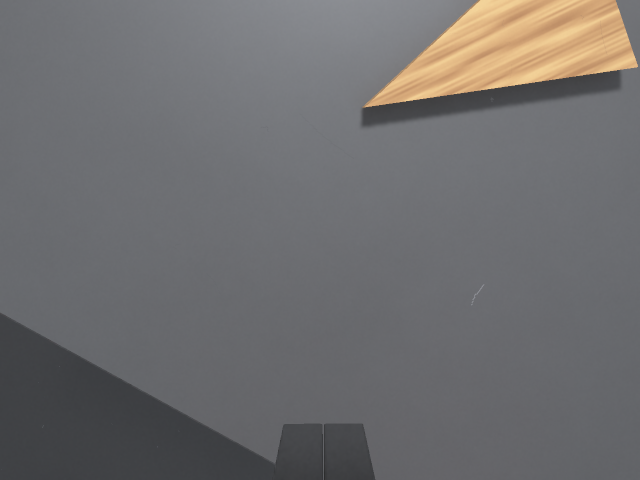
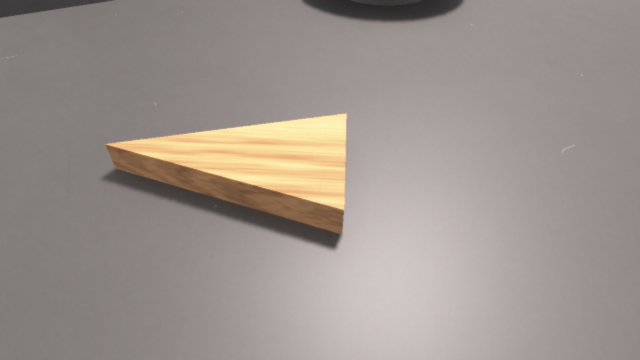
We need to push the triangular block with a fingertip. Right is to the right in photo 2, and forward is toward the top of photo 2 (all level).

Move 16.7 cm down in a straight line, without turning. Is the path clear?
No
